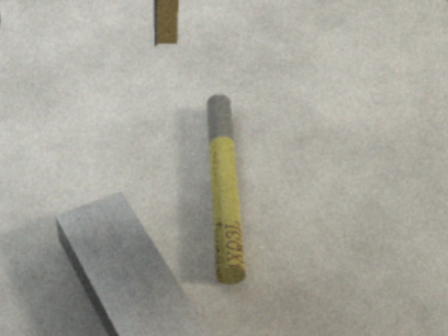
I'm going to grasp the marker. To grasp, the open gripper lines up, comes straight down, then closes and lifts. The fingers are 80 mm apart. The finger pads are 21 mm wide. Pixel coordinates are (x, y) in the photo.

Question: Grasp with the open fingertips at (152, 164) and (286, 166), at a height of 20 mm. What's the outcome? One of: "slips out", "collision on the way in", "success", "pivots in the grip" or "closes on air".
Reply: closes on air
